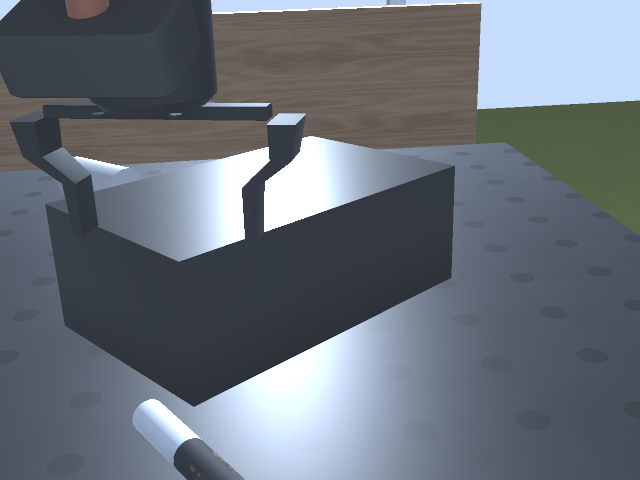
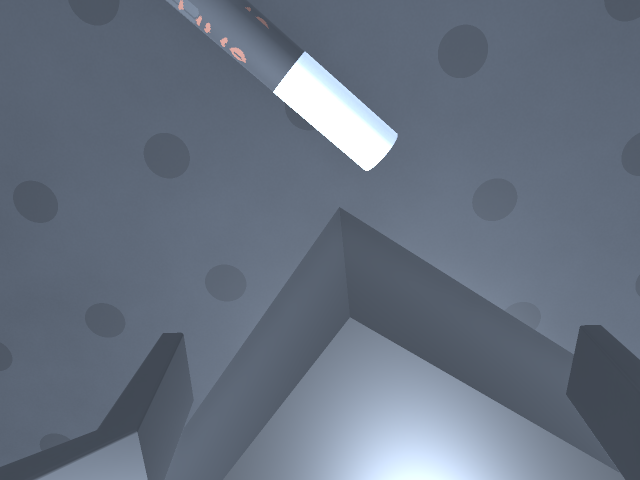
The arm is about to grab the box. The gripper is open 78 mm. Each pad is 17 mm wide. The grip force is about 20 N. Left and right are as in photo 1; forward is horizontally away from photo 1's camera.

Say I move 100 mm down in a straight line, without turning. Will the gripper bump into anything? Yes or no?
Yes
